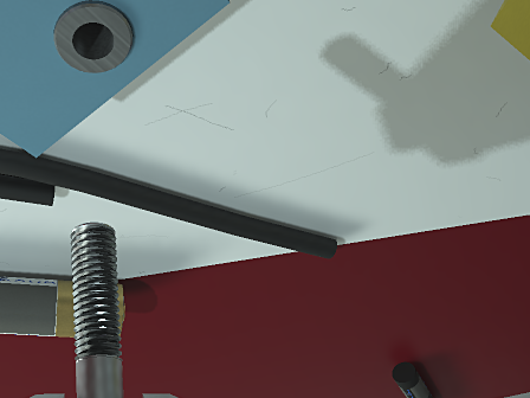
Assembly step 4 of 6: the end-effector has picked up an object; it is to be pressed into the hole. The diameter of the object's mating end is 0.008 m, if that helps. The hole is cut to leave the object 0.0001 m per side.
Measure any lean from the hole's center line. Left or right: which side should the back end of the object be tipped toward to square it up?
Left
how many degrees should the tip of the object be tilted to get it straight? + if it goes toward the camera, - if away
-11°
